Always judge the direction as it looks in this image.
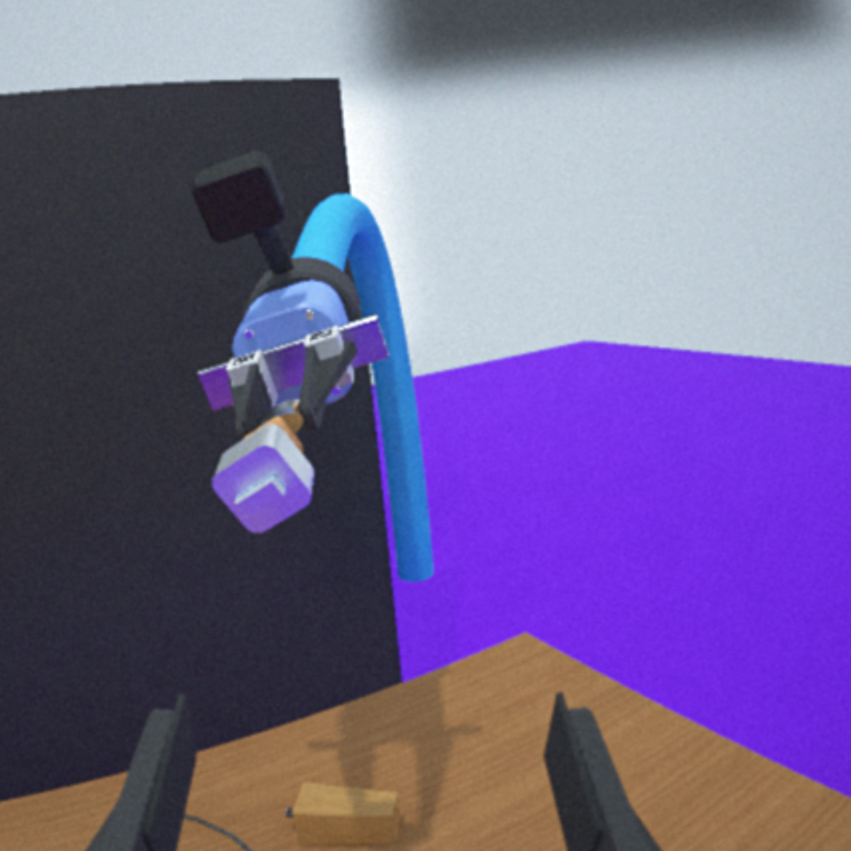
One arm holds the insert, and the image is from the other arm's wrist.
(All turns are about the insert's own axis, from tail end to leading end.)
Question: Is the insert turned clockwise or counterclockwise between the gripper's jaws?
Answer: Counterclockwise
